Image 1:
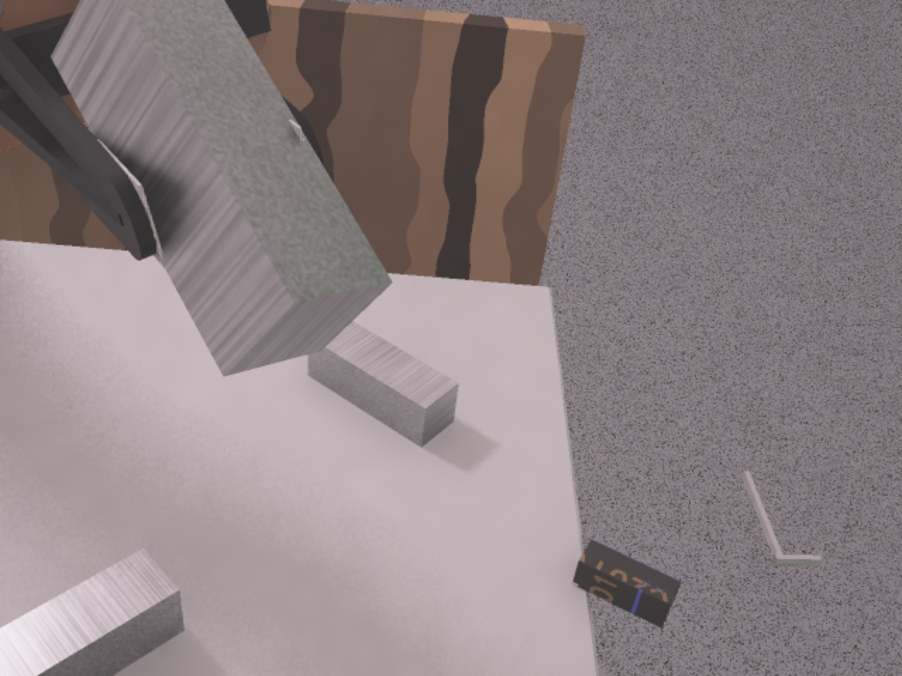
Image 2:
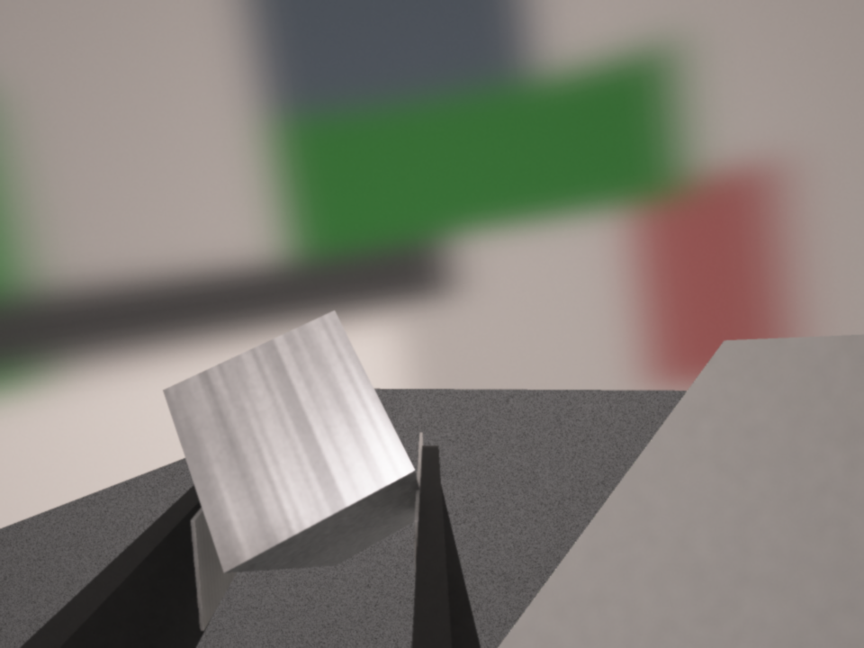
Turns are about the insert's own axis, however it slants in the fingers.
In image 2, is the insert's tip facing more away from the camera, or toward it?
away
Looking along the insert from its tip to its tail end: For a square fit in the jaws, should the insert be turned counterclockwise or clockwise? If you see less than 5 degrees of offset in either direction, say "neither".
counterclockwise
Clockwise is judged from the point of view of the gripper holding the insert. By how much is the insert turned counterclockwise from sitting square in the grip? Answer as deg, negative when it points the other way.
+28
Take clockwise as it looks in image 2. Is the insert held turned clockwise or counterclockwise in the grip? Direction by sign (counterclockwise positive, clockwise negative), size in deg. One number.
+28
